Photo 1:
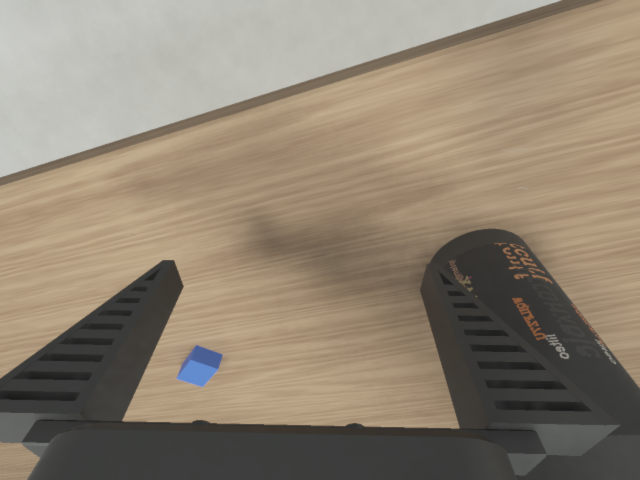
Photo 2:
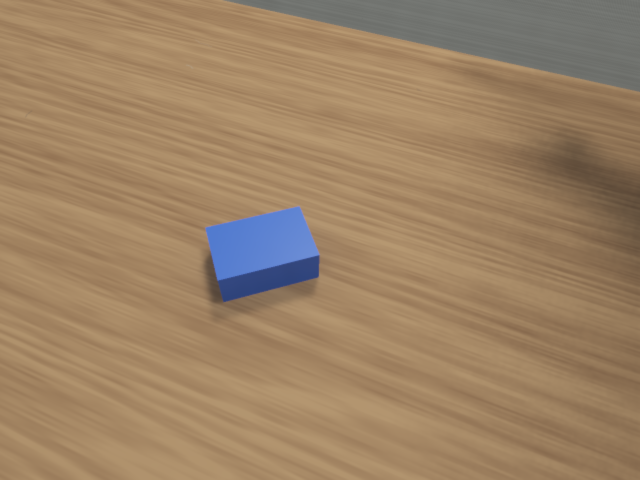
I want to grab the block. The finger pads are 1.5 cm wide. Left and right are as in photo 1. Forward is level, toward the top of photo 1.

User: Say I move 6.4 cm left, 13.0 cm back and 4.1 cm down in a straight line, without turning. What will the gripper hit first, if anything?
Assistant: Nothing
